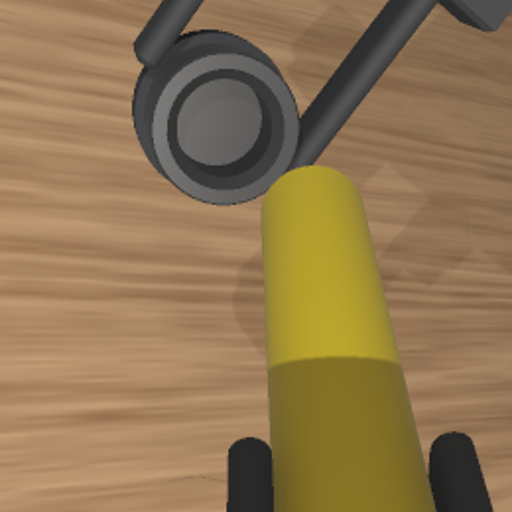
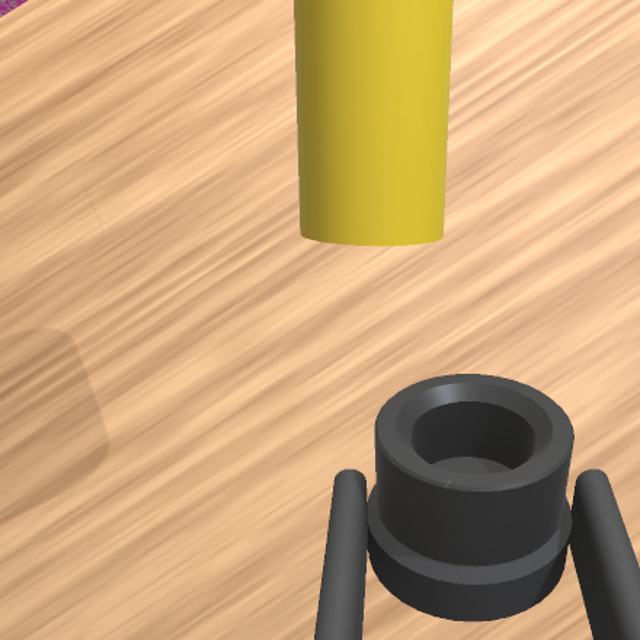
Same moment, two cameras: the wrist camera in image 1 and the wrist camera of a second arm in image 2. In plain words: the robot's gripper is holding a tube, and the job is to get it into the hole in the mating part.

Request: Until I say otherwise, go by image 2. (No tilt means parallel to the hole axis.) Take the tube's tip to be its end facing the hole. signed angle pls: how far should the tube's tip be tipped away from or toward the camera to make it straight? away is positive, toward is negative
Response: +13.5°

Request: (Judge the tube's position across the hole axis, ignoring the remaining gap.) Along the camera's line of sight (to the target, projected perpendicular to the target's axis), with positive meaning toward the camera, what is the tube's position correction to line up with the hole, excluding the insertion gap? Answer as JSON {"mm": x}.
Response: {"mm": 0.6}

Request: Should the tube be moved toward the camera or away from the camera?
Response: toward the camera

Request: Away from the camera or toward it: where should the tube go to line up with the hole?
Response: Toward it

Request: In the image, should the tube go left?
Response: No
